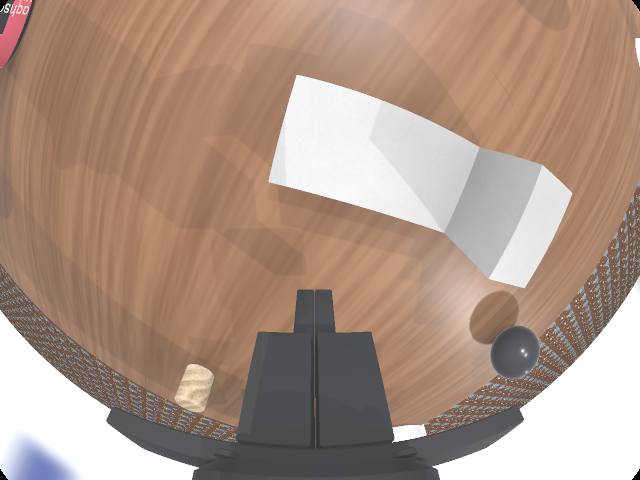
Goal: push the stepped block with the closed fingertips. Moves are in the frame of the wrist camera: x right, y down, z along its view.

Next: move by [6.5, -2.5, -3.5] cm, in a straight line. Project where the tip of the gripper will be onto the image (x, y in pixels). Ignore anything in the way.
[495, 240]

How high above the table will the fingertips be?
3.1 cm

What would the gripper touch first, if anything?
The stepped block
